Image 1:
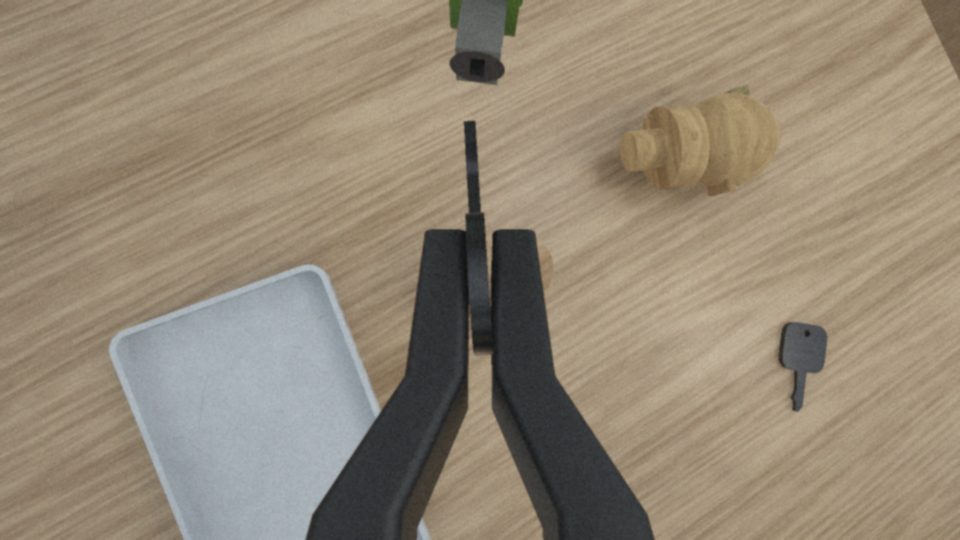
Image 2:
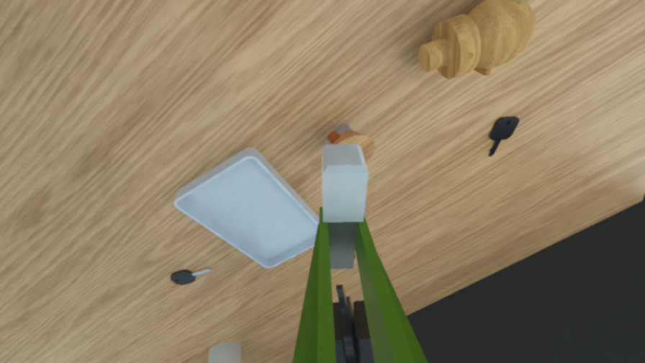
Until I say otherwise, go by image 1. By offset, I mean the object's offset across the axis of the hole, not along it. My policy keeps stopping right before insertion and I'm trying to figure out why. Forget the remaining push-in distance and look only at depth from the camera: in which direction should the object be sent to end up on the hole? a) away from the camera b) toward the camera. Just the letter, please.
a
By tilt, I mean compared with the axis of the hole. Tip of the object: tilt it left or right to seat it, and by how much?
Right by 11°
